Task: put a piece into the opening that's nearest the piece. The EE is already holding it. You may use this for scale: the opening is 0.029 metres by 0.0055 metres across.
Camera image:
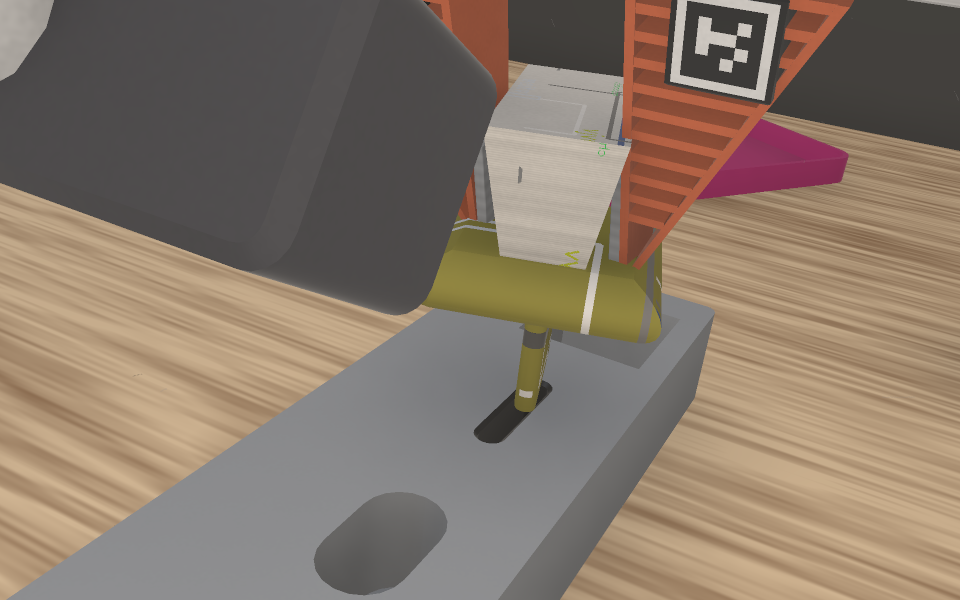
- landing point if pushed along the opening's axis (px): [529, 397]
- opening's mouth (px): [514, 409]
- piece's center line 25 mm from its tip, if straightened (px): [545, 284]
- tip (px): [531, 381]
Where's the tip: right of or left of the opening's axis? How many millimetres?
2.9 mm right
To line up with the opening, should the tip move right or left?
left
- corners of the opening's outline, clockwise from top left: [474, 434], [531, 379], [551, 386], [496, 443]
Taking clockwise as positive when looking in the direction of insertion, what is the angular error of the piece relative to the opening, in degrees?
-18°
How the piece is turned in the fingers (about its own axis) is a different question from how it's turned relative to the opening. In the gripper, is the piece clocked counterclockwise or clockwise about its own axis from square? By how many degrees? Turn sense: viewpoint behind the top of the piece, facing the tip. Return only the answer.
18 degrees counterclockwise
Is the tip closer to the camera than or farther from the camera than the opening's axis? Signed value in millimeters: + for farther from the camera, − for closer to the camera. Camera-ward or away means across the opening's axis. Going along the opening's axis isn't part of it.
5.8
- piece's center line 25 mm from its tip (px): [545, 283]
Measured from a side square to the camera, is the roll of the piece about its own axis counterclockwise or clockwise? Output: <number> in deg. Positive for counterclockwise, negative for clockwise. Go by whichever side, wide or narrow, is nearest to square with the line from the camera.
-4
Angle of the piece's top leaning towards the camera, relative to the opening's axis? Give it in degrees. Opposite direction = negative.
0
